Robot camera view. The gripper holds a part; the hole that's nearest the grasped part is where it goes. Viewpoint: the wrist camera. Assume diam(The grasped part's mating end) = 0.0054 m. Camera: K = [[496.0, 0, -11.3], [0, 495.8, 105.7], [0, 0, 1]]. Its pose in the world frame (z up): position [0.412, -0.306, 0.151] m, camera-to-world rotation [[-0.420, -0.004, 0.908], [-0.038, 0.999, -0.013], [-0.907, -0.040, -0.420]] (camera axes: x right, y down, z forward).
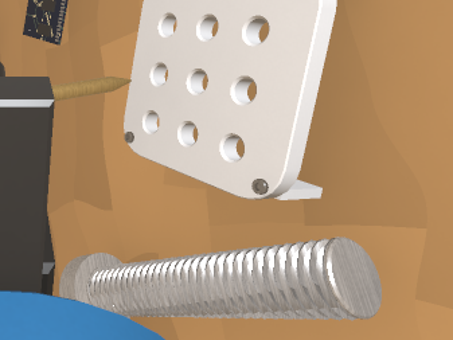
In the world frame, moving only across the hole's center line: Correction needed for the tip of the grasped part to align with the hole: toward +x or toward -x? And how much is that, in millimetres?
-x, 6 mm
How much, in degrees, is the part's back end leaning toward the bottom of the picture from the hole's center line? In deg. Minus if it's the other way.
12
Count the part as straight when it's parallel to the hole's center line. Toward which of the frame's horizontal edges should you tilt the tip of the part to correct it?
Toward the bottom edge
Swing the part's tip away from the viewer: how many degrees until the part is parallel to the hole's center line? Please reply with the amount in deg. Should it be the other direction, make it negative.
4
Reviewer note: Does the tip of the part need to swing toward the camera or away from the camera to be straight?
The tip needs to swing 4° away from the camera.
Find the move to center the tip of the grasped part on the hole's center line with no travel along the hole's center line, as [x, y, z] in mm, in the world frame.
[-5.5, -2.4, 0.0]
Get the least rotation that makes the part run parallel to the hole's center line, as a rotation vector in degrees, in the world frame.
[11, -6, 0]
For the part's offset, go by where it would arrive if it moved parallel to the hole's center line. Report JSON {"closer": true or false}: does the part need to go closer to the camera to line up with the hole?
{"closer": true}
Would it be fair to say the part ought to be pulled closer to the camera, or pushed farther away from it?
pulled
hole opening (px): (158, 74)
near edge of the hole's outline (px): (166, 75)
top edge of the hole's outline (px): (159, 64)
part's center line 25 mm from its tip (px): (68, 90)
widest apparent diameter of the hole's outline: 20 px
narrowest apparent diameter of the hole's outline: 15 px
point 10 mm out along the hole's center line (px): (136, 72)
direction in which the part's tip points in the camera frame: [0.93, -0.16, 0.32]
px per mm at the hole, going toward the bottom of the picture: 2.9
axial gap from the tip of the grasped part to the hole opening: 8 mm
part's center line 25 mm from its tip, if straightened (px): (71, 76)
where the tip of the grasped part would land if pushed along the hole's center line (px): (147, 81)
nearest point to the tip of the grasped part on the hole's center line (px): (141, 73)
